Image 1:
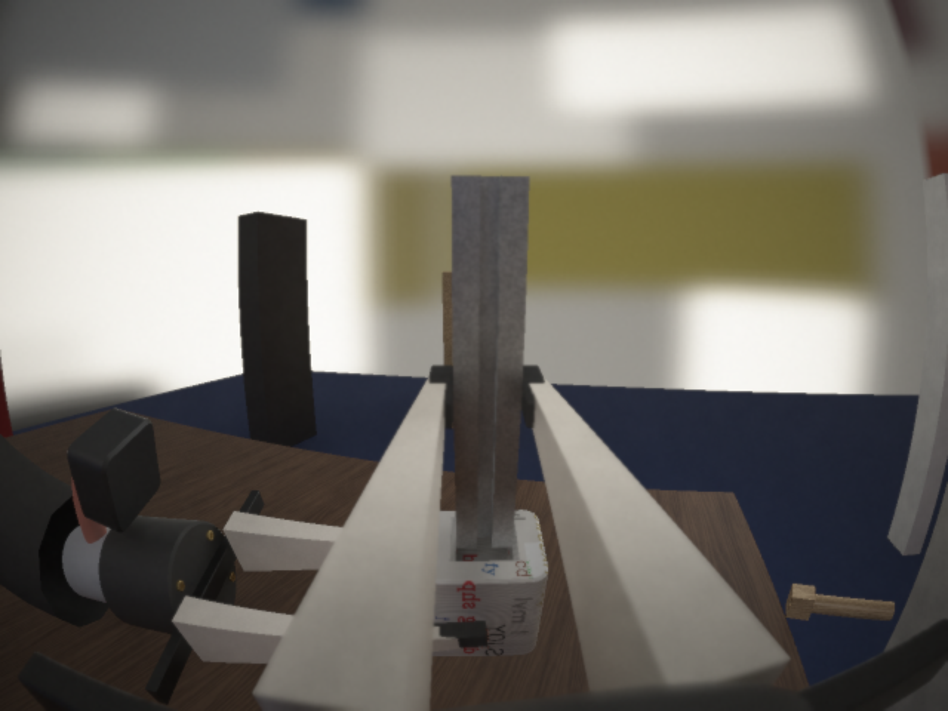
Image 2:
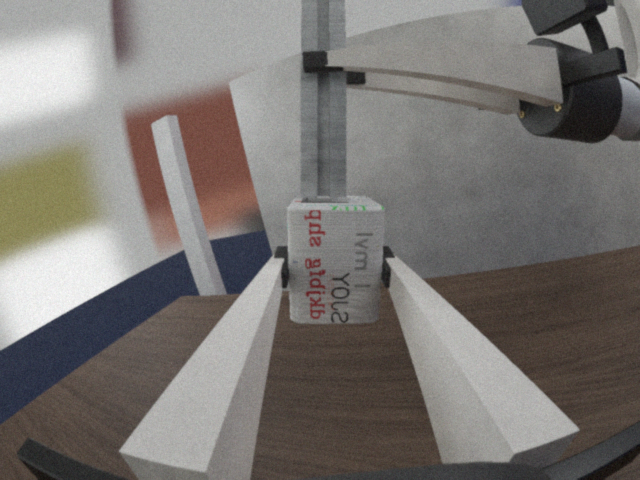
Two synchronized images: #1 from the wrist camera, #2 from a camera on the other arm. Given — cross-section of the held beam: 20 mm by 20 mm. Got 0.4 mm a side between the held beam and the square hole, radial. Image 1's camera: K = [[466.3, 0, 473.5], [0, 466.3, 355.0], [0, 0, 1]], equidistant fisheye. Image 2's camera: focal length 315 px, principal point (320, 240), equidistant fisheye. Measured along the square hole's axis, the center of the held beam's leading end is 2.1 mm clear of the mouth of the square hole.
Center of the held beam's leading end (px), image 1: (483, 529)
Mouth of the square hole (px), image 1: (483, 537)
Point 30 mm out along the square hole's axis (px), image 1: (485, 474)
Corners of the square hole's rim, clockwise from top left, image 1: (456, 520), (509, 519), (513, 556), (455, 557)
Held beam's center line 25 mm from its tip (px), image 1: (484, 477)
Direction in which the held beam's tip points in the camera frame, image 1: [0.00, 0.93, 0.36]
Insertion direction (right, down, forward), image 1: [0.00, 0.93, 0.36]
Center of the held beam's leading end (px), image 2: (323, 195)
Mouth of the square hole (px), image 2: (328, 200)
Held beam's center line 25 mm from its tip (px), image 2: (323, 142)
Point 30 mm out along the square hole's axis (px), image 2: (328, 136)
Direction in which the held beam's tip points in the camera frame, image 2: [0.00, 0.97, 0.23]
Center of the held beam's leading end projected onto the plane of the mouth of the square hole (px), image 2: (323, 200)
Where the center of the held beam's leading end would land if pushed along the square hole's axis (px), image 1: (483, 533)
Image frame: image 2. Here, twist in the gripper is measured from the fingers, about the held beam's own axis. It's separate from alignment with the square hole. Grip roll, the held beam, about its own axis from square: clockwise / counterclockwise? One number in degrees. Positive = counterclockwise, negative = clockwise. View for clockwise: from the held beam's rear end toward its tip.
0
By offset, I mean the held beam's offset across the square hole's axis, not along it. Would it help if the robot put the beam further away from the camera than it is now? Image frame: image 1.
No
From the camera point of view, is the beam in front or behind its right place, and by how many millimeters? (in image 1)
Behind, 2.4 mm
